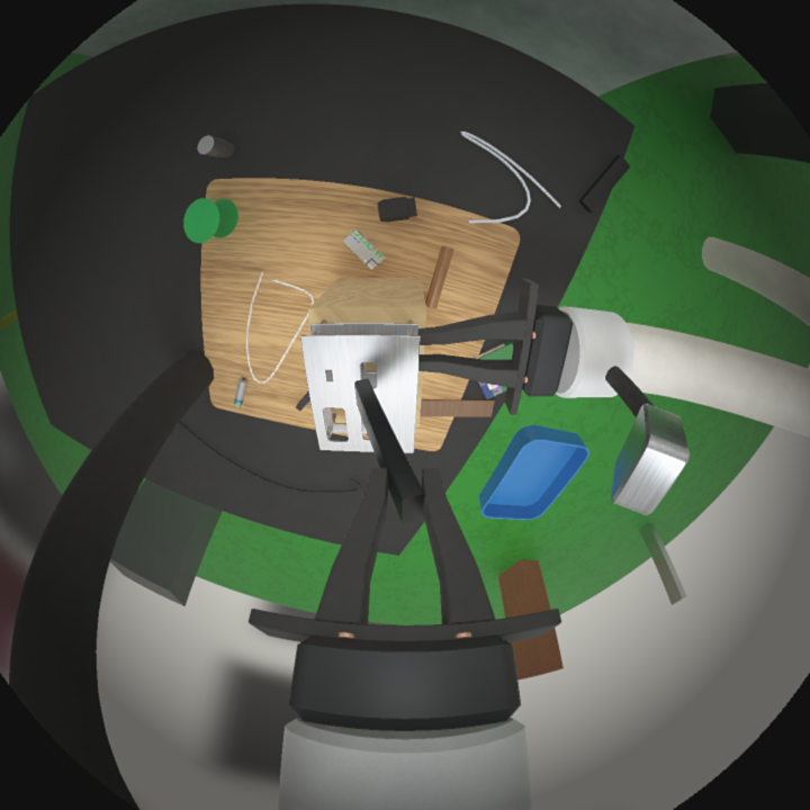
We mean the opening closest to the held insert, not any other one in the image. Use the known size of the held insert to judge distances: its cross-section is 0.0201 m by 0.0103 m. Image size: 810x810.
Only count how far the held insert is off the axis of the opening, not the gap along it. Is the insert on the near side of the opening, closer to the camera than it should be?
No
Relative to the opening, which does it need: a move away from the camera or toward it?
toward
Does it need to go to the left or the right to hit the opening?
right
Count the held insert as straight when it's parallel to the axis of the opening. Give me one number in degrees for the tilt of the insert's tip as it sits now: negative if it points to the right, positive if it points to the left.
+19°
